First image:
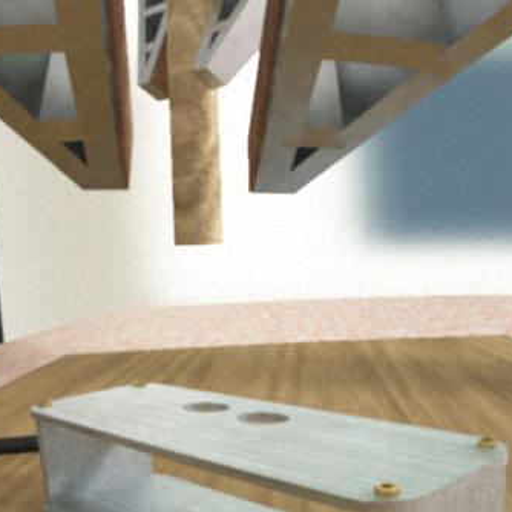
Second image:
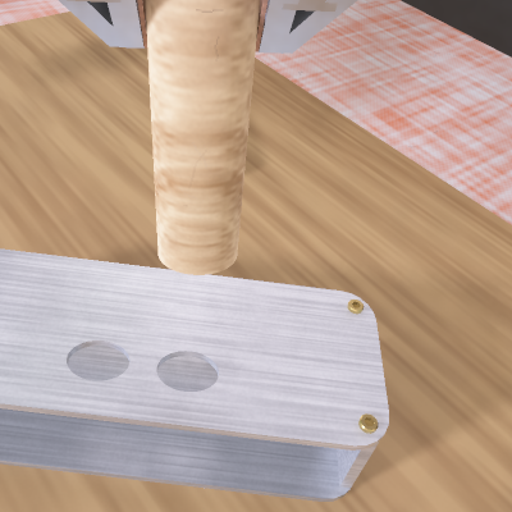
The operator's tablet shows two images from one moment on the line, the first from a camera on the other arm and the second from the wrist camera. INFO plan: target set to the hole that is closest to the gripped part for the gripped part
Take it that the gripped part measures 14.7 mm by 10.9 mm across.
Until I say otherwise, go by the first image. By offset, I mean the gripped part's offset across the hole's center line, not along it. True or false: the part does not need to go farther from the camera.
True
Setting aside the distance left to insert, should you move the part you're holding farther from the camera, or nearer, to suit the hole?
Nearer
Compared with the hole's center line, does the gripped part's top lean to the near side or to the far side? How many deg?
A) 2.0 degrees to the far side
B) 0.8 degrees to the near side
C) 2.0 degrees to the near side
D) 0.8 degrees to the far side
C
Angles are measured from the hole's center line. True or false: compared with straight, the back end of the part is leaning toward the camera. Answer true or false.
true
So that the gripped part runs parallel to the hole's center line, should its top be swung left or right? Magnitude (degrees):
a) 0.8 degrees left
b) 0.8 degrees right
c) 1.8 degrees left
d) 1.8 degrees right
c
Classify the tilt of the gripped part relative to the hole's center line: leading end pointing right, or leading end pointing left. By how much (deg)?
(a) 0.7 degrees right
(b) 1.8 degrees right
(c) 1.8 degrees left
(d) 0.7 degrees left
c
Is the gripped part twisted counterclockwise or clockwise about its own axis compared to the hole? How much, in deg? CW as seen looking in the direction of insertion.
5.9 degrees counterclockwise
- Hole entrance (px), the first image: (205, 407)
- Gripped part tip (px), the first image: (198, 245)
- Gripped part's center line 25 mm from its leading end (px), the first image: (195, 149)
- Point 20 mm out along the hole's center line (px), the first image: (200, 332)
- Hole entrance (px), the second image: (187, 370)
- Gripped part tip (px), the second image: (197, 253)
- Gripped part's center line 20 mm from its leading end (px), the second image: (199, 167)
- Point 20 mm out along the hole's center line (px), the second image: (192, 320)
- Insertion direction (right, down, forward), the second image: [-0.10, 0.72, 0.69]
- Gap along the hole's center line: 4.25 cm
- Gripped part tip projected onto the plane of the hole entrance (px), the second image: (187, 375)
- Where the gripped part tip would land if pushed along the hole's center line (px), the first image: (209, 406)
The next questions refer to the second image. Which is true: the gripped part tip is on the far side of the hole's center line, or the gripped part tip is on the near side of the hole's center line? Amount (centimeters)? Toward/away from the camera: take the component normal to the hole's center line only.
0.14 cm to the near side
